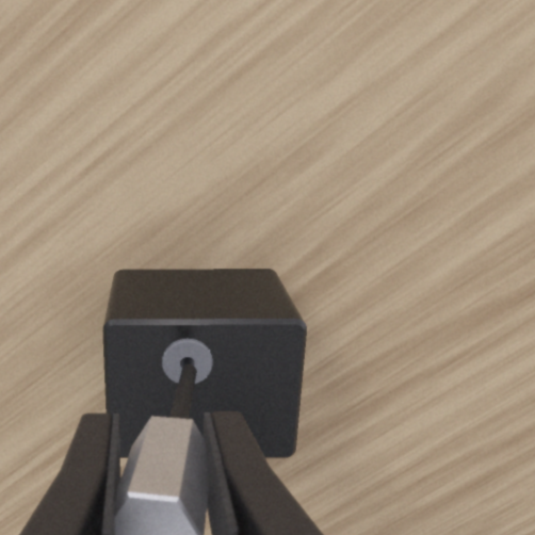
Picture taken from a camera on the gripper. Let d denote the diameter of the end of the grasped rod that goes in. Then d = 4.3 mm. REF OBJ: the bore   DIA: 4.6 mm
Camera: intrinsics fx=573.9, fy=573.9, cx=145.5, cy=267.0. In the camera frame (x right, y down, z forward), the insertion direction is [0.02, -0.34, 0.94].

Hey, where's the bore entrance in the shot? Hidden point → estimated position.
(187, 363)
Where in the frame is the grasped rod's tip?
(189, 371)
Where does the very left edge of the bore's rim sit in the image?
(179, 364)
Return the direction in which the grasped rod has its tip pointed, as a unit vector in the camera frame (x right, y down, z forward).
[0.17, -0.25, 0.95]
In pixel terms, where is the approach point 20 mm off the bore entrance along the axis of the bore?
(191, 400)
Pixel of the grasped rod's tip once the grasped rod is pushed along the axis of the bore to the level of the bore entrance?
(187, 354)
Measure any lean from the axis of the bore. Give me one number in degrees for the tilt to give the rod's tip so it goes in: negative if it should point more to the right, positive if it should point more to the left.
+8°
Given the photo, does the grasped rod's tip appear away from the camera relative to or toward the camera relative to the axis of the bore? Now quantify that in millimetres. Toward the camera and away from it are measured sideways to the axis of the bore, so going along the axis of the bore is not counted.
toward, 2.9 mm
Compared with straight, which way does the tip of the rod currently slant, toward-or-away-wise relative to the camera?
Away from the camera
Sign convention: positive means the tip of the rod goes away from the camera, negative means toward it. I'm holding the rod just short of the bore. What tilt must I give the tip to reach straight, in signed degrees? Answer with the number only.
-6
